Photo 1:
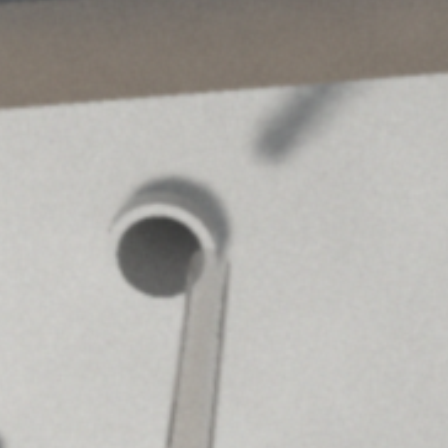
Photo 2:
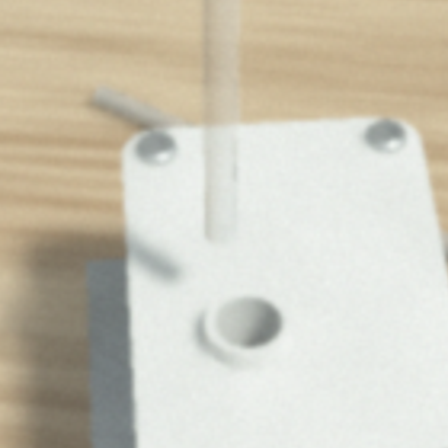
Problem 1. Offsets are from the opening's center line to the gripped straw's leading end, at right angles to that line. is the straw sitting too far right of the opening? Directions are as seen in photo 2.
no
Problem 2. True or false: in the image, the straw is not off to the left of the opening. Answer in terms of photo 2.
False
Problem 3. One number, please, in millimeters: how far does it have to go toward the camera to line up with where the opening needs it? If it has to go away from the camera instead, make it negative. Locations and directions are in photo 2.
+6.4 mm
